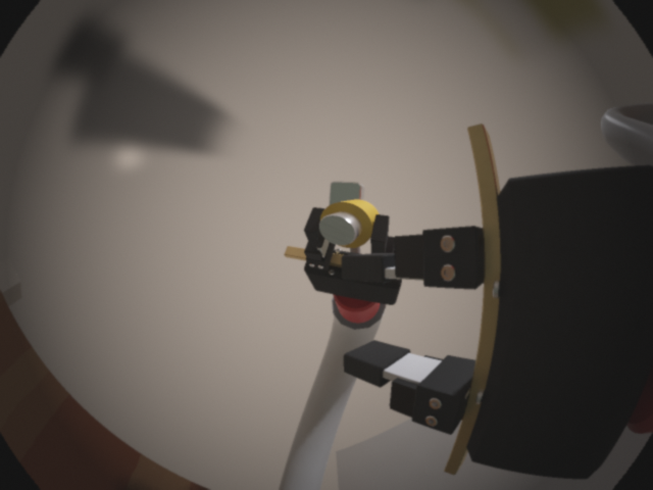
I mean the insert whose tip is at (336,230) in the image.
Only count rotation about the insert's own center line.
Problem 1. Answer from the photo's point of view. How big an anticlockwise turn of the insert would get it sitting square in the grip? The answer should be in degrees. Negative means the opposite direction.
15
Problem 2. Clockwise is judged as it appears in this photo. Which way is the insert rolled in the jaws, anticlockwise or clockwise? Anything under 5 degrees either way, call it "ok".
clockwise
